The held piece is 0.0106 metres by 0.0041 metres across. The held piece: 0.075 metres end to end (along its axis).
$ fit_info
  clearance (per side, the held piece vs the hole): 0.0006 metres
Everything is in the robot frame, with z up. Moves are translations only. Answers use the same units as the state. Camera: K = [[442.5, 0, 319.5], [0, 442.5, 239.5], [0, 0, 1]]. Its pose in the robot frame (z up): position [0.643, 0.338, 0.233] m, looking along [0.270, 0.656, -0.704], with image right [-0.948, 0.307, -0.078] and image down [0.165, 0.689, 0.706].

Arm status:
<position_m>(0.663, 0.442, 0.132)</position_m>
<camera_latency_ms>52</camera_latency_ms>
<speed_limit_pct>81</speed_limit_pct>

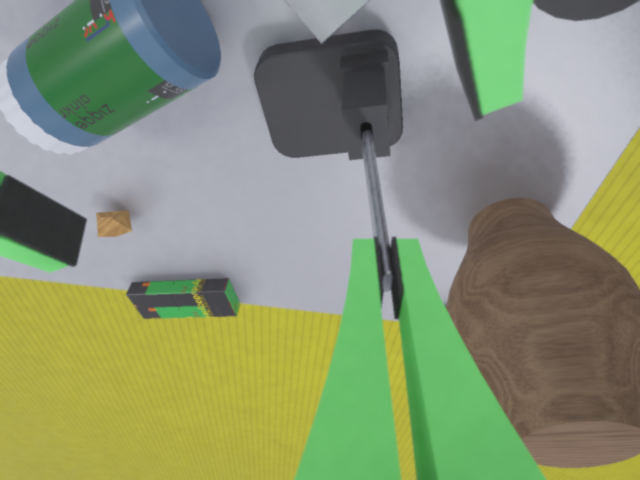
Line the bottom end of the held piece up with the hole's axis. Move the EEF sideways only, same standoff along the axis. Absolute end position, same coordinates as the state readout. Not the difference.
(0.663, 0.442, 0.132)
